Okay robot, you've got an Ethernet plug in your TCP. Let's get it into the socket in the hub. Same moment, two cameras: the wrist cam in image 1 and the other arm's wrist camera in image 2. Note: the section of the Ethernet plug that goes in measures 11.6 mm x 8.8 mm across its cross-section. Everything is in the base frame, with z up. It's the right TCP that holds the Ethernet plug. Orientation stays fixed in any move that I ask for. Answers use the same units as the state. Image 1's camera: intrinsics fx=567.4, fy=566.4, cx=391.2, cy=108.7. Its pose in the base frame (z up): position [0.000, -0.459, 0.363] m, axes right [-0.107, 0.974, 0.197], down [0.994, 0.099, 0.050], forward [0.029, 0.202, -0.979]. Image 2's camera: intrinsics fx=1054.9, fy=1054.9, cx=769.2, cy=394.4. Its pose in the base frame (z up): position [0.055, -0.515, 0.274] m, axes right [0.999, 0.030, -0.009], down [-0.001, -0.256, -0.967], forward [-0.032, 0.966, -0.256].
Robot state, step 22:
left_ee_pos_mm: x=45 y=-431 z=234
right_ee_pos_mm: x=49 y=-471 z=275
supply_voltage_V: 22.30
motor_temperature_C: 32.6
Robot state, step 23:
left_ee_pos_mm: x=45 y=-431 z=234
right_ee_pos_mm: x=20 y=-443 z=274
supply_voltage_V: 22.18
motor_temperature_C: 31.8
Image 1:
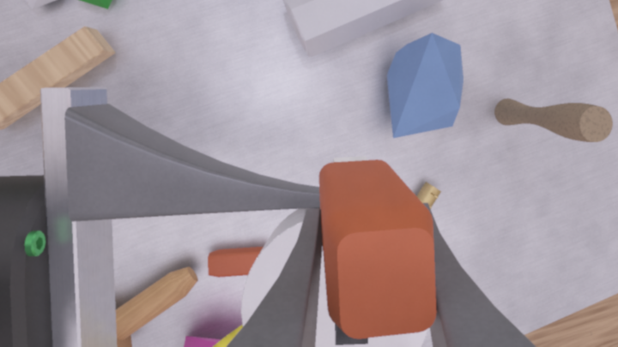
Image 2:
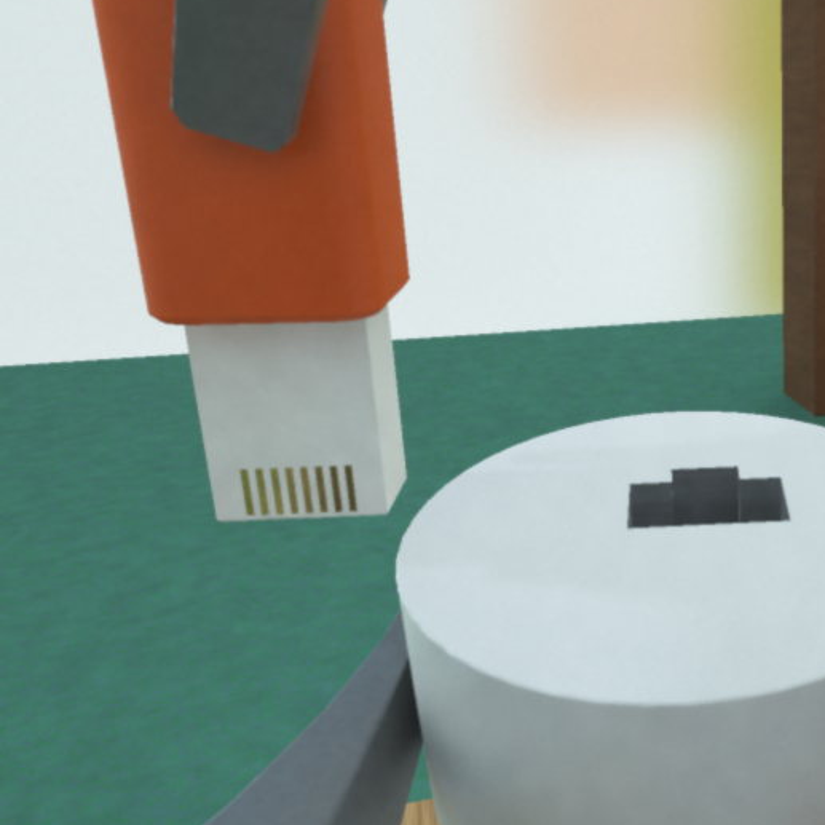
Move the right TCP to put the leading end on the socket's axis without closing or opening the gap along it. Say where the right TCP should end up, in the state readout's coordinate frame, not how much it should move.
x=49 y=-440 z=274

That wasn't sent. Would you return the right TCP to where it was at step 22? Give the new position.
x=49 y=-471 z=275
